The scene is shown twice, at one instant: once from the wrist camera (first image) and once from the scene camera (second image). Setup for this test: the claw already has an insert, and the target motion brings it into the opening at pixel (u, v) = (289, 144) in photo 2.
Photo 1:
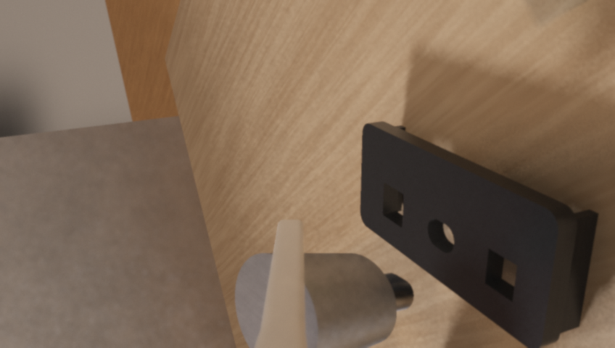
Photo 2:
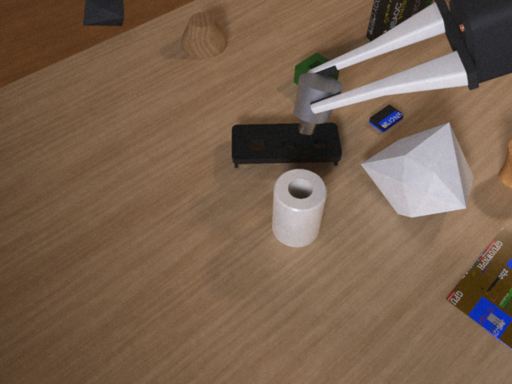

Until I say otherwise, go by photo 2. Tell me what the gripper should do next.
Swing the insert's tail end 10 degrees to the left and 15 degrees toward the viewer, pivoting on its leading end. Shift the insert 12.9 mm to the left and 5.6 mm away from the viewer. Then slide it straight in.
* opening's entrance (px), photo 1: (440, 235)
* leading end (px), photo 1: (398, 290)
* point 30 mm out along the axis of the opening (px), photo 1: (358, 255)
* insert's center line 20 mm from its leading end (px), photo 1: (348, 299)
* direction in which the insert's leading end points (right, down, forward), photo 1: [0.77, -0.01, 0.64]
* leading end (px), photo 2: (305, 131)
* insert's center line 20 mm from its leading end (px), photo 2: (312, 111)
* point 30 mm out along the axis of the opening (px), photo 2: (291, 119)
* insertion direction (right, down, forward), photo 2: [0.00, 0.59, 0.81]
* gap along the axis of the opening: 23.4 mm
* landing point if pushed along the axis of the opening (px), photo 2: (303, 150)
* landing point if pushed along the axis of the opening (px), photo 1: (462, 273)
